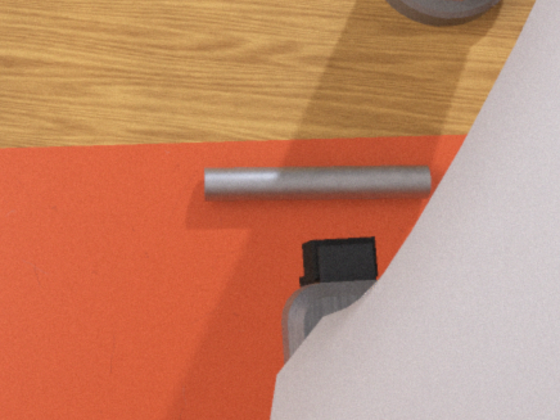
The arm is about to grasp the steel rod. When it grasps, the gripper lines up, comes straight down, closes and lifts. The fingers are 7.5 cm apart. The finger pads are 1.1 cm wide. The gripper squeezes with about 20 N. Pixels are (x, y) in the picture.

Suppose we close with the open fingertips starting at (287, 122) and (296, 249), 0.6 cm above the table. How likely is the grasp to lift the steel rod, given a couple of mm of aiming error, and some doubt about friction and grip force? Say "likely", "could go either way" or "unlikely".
likely
